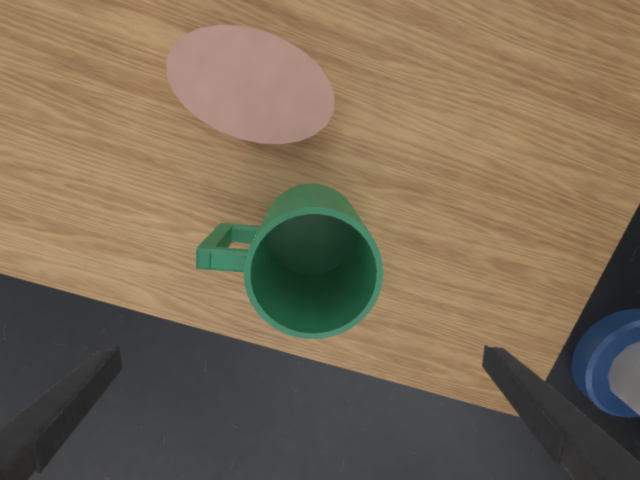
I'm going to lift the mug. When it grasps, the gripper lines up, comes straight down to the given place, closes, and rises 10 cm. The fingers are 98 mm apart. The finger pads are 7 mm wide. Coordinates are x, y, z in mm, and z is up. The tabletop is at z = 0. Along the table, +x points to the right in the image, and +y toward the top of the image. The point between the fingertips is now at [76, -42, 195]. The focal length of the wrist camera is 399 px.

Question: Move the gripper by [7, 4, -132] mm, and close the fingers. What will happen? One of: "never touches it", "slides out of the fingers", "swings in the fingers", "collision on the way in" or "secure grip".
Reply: secure grip

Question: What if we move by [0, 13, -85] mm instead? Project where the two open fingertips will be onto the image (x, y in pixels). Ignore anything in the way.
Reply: [199, 232] and [408, 233]

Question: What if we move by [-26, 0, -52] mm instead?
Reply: [112, 286] and [362, 286]
